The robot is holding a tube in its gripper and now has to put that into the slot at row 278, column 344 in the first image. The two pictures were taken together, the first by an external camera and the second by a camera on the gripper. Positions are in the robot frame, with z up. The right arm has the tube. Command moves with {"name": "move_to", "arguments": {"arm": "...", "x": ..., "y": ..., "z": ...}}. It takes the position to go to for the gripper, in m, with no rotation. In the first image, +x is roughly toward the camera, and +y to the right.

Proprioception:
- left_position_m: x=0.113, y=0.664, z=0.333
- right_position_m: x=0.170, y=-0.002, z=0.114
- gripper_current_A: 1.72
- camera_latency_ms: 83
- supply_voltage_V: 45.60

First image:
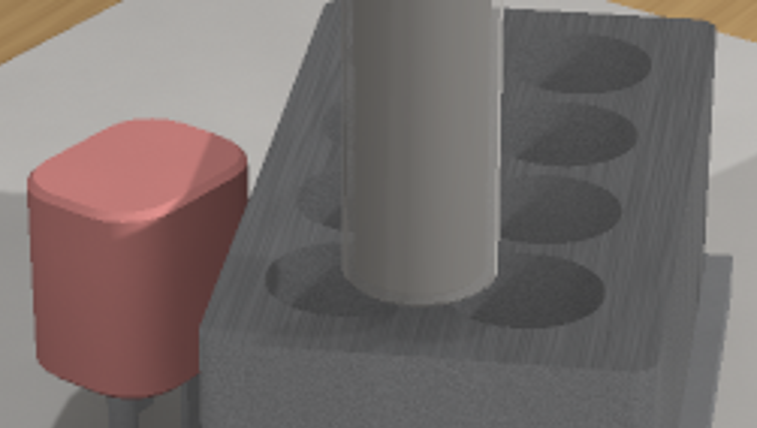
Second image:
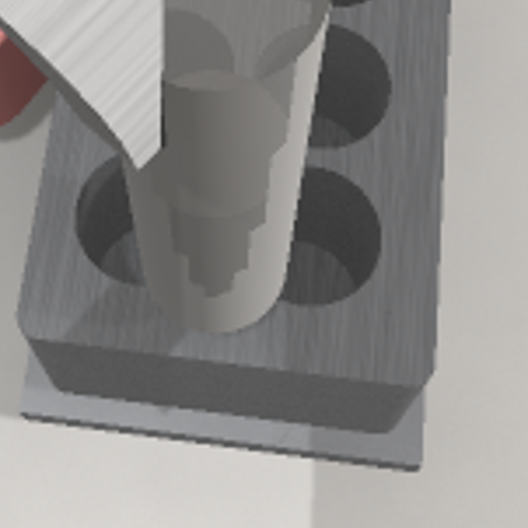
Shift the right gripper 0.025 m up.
{"name": "move_to", "arguments": {"arm": "right", "x": 0.170, "y": -0.002, "z": 0.139}}

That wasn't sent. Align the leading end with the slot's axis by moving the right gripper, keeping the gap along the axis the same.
{"name": "move_to", "arguments": {"arm": "right", "x": 0.162, "y": -0.014, "z": 0.114}}
